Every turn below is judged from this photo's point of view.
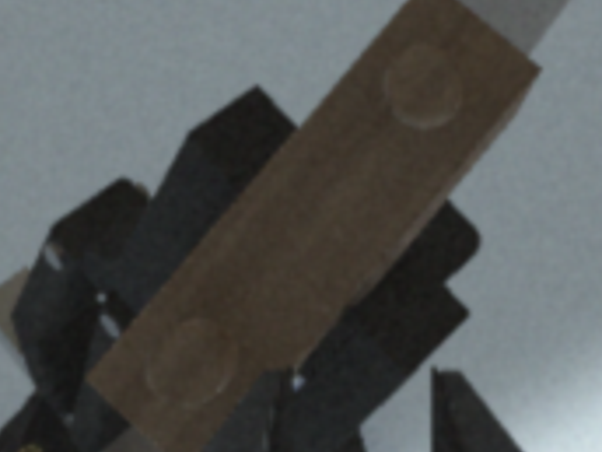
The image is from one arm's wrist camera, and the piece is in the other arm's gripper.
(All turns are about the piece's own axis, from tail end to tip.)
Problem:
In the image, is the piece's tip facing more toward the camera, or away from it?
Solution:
toward
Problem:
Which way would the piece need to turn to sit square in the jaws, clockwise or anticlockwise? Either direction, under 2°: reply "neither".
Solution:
clockwise
